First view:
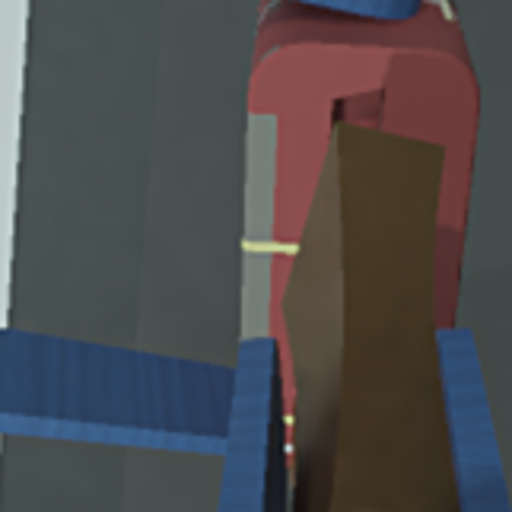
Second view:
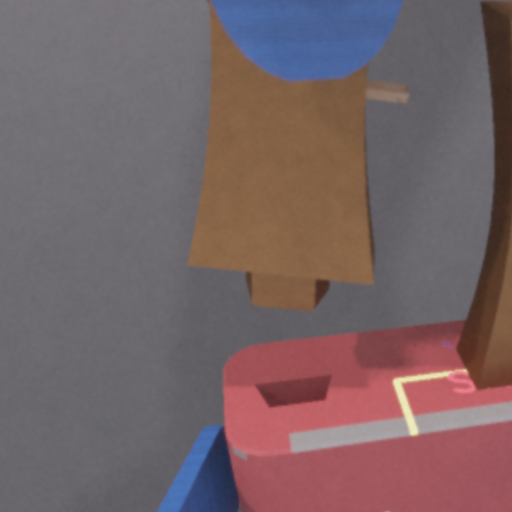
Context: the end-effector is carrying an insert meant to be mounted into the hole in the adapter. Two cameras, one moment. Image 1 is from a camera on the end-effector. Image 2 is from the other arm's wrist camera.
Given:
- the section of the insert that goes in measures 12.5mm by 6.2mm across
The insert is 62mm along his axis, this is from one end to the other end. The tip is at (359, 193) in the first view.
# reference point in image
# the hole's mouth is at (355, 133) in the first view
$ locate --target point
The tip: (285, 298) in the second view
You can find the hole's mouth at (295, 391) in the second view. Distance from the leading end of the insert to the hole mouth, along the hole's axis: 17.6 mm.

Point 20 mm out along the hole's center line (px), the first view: (359, 202)
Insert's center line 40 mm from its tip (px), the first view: (363, 432)
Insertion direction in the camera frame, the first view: [-0.02, -0.46, 0.89]
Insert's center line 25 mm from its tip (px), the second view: (291, 126)
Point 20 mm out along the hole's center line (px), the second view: (283, 283)
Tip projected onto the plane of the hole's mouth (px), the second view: (295, 391)
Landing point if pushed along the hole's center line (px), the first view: (355, 134)
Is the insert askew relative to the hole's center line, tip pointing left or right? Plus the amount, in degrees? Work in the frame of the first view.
Right, 1 degree
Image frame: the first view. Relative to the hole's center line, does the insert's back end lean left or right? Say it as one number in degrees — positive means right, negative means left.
-1
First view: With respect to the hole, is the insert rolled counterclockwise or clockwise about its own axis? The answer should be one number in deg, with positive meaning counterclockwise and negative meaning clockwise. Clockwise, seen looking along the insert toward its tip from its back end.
-11
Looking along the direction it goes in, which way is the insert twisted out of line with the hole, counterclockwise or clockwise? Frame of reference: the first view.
It's twisted 11° clockwise out of line.
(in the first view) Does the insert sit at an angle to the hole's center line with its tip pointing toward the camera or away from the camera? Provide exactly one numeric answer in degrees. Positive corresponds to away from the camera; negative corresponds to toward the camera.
-7
